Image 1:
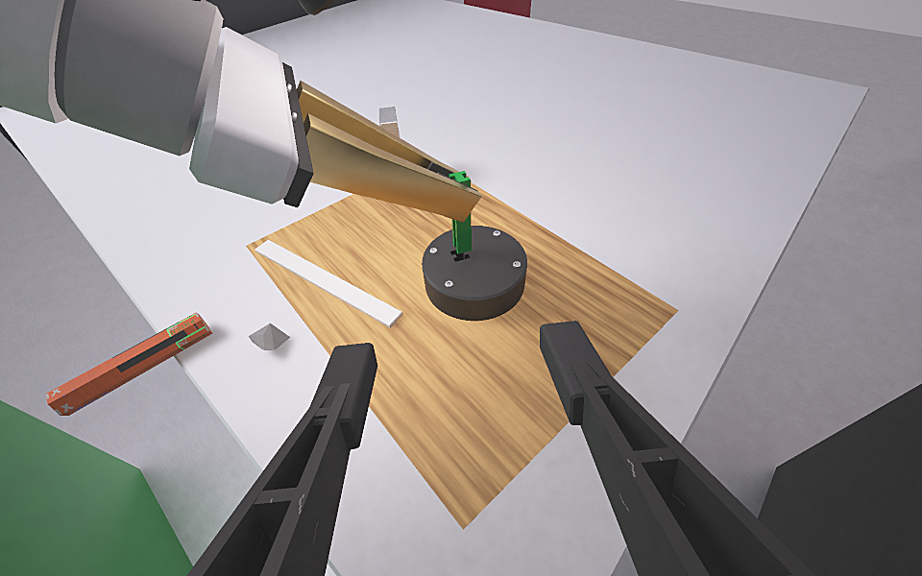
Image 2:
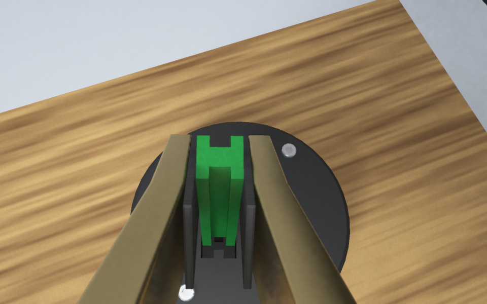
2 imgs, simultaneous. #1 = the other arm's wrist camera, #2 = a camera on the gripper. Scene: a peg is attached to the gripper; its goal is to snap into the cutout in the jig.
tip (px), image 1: (462, 247)
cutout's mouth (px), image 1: (460, 254)
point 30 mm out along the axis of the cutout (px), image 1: (458, 224)
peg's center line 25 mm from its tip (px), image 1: (461, 221)
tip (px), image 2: (218, 230)
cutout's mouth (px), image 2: (218, 240)
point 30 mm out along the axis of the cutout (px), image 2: (219, 215)
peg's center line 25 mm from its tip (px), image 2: (219, 206)
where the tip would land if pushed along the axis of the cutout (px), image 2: (218, 234)
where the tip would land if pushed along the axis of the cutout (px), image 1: (462, 253)
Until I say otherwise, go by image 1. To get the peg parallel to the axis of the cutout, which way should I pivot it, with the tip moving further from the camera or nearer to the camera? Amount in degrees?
0 degrees
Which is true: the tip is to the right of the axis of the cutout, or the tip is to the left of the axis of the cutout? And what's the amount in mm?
2.0 mm right
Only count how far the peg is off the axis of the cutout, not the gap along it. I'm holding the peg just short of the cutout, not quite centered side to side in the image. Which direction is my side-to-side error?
Rightward.
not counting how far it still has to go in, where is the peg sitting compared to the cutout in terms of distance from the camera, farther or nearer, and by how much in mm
farther, 0.7 mm
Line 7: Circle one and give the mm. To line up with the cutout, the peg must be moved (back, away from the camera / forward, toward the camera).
Forward, toward the camera, 0.7 mm
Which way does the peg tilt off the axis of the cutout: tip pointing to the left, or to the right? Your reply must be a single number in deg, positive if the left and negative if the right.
0
